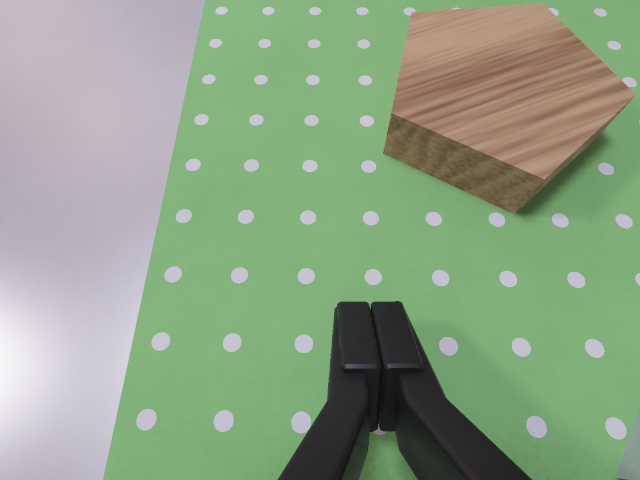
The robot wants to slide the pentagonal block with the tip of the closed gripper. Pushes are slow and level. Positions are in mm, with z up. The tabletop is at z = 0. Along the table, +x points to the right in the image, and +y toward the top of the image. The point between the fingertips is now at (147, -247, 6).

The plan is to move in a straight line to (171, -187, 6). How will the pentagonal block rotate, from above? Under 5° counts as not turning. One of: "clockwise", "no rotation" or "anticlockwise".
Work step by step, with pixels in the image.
The push goes from (368, 330) to (443, 117).
In the image, it goes mostly up.
The center of mass is at (492, 97). Projected to the push's height, it's at (489, 103).
The push's line passes left of the center of mass.
Pushing up, left of the center of mass, turns it clockwise.
Answer: clockwise
